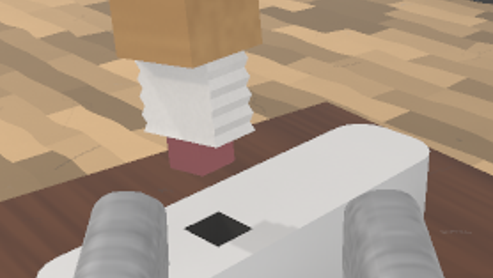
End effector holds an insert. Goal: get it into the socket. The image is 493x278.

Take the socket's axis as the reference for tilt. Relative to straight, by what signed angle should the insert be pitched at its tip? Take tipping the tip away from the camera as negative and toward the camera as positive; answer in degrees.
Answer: -6°

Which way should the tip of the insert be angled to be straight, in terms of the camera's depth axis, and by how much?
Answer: Away from the camera, 6°

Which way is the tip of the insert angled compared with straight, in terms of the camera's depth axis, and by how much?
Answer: Toward the camera, 6°

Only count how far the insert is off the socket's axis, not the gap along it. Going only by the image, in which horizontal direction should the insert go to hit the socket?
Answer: Rightward

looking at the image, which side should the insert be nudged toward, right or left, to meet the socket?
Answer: right

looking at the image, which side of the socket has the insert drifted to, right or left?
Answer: left

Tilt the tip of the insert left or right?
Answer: Left

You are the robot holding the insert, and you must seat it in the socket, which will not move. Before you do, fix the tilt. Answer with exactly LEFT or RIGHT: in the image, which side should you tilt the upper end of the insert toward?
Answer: RIGHT

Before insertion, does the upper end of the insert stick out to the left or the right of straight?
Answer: left
